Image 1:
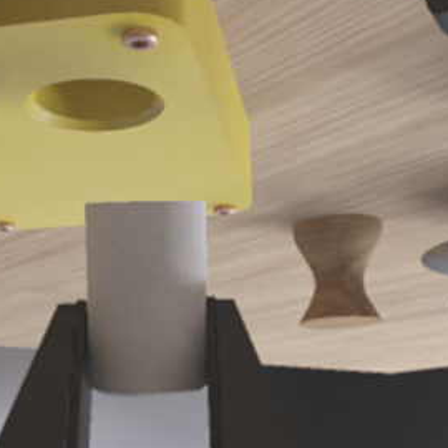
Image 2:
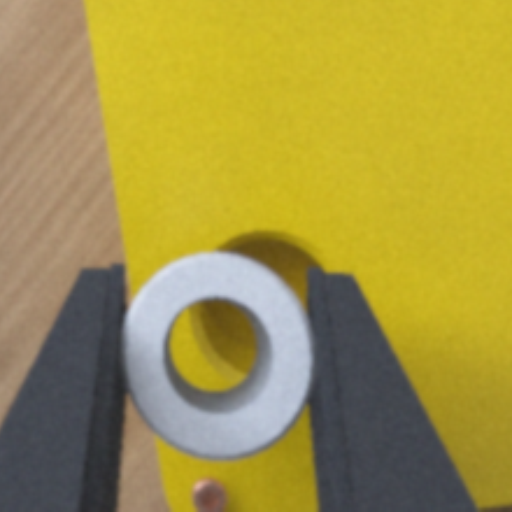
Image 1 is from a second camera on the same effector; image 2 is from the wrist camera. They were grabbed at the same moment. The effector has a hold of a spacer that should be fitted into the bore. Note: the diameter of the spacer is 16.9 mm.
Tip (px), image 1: (145, 202)
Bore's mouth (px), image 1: (95, 106)
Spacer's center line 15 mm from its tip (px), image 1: (146, 310)
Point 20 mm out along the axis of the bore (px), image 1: (97, 247)
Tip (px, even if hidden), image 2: (213, 344)
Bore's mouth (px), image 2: (268, 311)
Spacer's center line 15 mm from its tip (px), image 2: (215, 349)
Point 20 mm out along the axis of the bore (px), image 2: (278, 361)
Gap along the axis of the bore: 14 mm
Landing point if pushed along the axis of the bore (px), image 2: (213, 311)
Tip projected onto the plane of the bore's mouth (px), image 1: (143, 104)
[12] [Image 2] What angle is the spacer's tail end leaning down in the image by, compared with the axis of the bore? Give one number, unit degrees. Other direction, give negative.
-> -14
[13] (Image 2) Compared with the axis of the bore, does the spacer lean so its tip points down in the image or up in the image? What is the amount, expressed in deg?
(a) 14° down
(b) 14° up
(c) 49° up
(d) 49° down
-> a
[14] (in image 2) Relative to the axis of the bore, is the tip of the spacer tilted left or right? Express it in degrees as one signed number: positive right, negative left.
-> -1
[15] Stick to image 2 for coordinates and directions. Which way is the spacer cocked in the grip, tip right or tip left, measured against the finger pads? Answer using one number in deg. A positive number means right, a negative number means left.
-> -1
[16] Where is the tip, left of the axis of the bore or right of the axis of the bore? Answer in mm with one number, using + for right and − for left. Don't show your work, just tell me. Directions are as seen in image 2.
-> -7
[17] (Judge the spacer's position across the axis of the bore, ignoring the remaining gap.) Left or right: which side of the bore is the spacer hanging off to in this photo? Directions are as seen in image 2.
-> left
